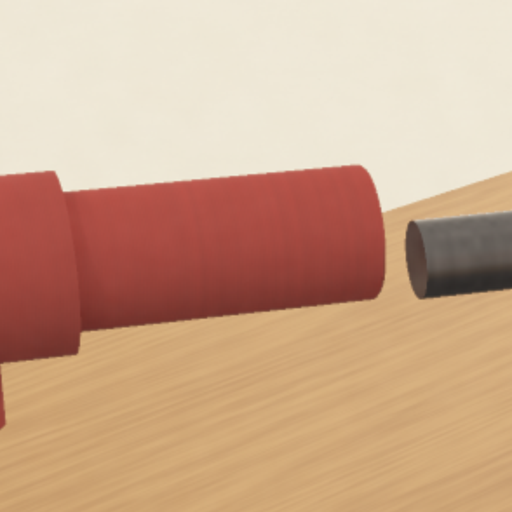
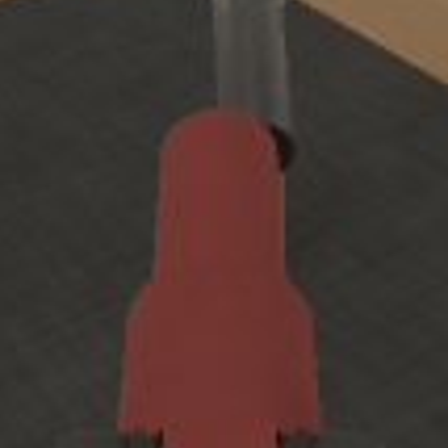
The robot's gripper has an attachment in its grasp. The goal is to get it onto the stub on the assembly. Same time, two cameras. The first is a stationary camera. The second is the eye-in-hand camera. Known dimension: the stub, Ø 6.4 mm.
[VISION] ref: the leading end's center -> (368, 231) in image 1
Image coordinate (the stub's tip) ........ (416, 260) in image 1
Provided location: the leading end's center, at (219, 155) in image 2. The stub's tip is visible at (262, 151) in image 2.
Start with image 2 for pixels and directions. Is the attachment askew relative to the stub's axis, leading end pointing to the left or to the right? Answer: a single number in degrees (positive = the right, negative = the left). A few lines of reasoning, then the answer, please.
Leading end at (219, 155)
30 mm back along its center line: (219, 376)
If it were straight, that would be at (219, 376)
The difference has a component of 0.0 px to the right
At about 13.41 px/mm, that's 0.0 / 13.41 = 0.0 mm
Its rear end leans asin(0.0 / 30) = 0° that way
Answer: 0

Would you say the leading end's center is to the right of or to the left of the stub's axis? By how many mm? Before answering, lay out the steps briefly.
Leading end at (219, 155), stub at (262, 151)
Gap along the axis ≈ 2.7 mm
Pushed straight on, it lands at (219, 139)
Its miss has a component of 42.6 px to the left
Scale that way ≈ 10.3 px/mm
Offset = 42.6 / 10.3 = 4.1 mm
Answer: 4.1 mm left

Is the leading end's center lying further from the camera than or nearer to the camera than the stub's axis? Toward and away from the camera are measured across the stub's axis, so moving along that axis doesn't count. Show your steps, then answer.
Image 2: leading end at (219, 155), stub at (262, 151)
Image 1: leading end at (368, 231), stub at (416, 260)
Let g be the gap along the axis, d the offset away from image 2's camera, and s the offset to the right in image 2
s ≈ -4.1 mm
In image 2 it looks 0.1 mm out along the axis: 0.56 g + 0.83 d + 0.03 s = 0.1
In image 1 it looks 3.5 mm out along the axis: 0.97 g + 0.07 d - 0.24 s = 3.5
Solving: g = 2.7 mm, d = -1.6 mm
Answer: Nearer

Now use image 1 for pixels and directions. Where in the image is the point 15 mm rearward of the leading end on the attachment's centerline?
(185, 250)

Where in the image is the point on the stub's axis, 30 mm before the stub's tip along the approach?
(37, 300)

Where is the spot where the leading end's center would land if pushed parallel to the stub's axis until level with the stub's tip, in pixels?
(401, 228)

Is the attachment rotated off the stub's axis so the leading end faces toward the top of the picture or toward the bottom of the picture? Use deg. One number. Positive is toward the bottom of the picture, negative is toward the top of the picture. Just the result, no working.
0
